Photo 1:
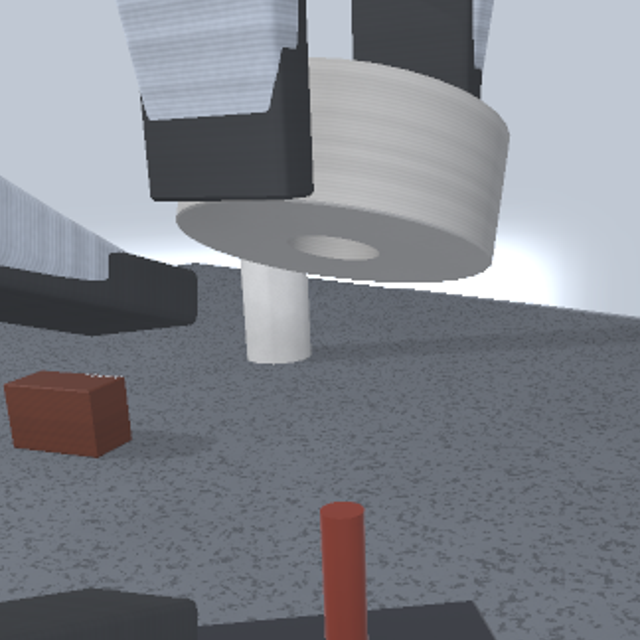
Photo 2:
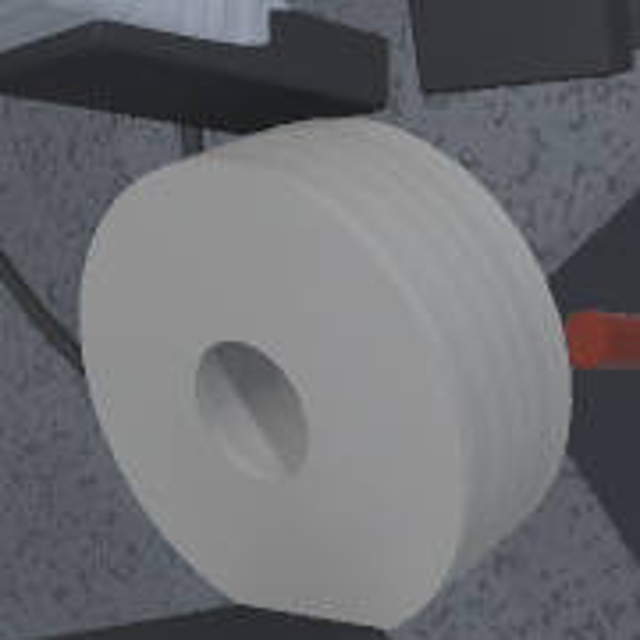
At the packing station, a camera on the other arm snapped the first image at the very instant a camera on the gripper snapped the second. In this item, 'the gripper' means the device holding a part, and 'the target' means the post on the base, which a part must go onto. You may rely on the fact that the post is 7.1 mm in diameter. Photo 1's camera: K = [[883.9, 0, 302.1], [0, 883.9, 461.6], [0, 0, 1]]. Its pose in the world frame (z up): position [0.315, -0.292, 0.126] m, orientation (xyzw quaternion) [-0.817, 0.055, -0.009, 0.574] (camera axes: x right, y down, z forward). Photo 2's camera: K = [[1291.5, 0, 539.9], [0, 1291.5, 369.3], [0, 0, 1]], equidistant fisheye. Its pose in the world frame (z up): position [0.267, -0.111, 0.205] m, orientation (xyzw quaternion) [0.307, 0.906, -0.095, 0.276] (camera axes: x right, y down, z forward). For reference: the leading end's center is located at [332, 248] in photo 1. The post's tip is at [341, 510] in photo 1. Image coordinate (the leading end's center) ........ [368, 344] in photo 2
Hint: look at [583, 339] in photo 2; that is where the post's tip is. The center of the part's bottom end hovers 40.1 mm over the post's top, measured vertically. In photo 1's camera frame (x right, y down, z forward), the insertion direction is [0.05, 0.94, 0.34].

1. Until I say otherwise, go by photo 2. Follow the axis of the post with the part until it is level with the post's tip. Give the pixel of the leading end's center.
[588, 350]
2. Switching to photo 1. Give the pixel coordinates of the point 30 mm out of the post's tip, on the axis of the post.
[335, 320]
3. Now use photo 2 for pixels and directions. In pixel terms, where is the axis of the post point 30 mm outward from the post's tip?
[428, 333]
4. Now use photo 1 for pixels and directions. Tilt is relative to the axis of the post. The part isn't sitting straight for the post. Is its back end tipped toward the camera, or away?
Away
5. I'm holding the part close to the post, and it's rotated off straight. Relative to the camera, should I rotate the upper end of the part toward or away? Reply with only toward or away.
toward
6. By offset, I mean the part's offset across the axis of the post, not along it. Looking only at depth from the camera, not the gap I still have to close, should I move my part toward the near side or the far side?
Toward the near side.
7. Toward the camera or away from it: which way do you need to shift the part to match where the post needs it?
Toward
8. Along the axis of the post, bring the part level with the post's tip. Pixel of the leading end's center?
[342, 506]
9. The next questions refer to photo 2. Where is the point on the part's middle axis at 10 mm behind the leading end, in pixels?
[302, 383]
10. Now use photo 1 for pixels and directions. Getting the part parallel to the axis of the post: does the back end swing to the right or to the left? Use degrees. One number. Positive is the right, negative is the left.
-10
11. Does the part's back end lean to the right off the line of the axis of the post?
Yes
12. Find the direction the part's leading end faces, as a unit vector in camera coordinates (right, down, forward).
[-0.14, 0.99, 0.02]
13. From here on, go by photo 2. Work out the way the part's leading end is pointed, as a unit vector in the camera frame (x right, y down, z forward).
[0.51, -0.36, 0.78]
